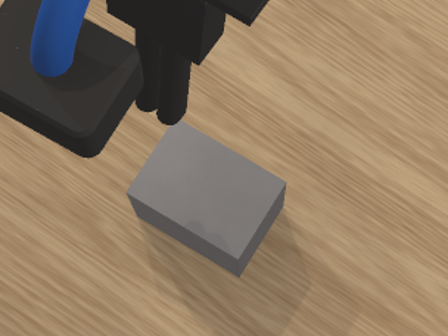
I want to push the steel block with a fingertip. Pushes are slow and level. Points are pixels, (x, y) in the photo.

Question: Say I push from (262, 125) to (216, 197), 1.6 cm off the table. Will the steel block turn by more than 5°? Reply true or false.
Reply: false
